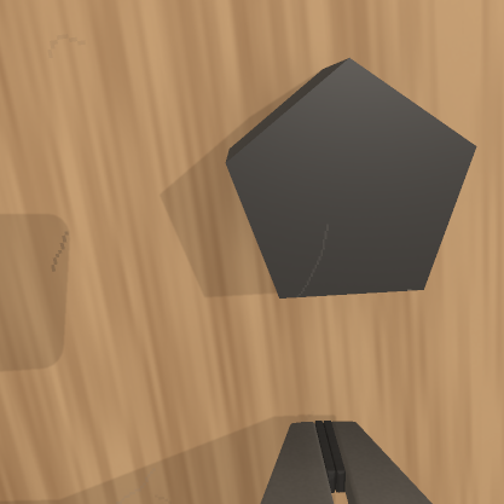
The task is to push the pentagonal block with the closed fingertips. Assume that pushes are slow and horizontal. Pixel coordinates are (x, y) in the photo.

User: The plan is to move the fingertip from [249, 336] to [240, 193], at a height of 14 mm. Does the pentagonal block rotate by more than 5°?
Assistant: Yes.

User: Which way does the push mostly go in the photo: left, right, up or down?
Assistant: up
